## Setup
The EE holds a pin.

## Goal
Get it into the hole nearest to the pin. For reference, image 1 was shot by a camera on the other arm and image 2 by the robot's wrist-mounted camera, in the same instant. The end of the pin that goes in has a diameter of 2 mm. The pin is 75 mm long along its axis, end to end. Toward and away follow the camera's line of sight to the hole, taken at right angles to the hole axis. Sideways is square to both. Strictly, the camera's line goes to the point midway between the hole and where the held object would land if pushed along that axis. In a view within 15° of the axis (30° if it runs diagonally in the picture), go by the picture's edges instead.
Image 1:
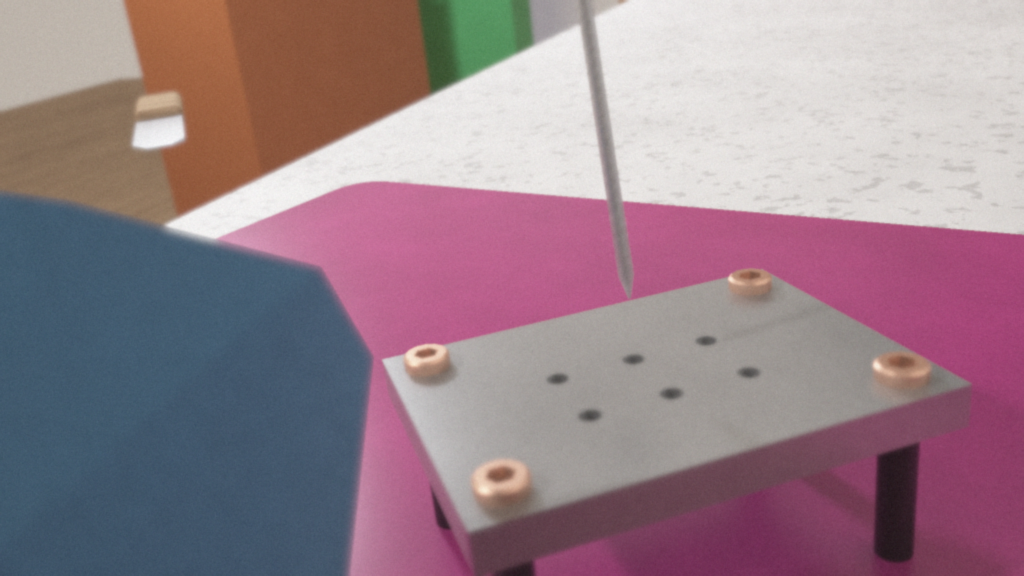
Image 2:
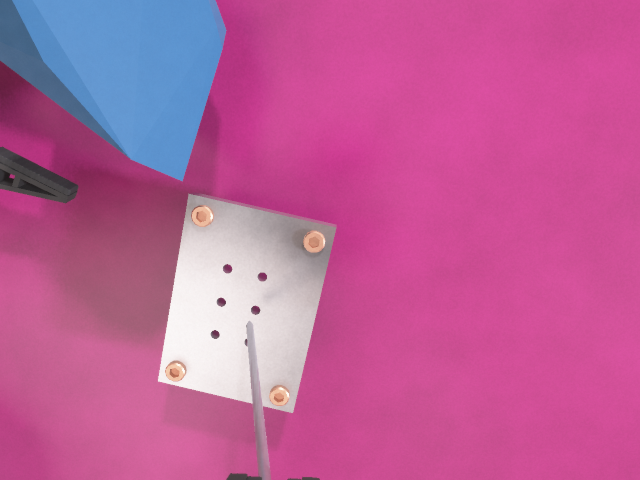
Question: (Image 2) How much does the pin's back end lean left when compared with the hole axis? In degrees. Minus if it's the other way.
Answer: -15

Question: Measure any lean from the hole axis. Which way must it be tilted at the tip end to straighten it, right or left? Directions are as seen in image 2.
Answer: right
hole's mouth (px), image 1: (633, 359)
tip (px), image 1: (629, 298)
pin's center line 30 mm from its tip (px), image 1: (594, 68)
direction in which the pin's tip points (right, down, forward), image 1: [0.16, 0.98, 0.11]
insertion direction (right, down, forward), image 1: [0.11, 0.92, 0.37]
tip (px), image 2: (249, 320)
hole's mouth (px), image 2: (255, 310)
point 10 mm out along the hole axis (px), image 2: (248, 322)
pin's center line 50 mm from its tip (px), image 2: (261, 443)
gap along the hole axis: 9.0 mm
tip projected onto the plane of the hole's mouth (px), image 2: (255, 310)
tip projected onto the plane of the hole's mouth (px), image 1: (633, 359)

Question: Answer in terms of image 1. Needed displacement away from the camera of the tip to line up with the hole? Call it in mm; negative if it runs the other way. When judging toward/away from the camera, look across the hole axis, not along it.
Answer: 0.0

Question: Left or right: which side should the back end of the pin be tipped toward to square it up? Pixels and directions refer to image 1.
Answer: Right

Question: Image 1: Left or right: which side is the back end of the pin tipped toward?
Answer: Left
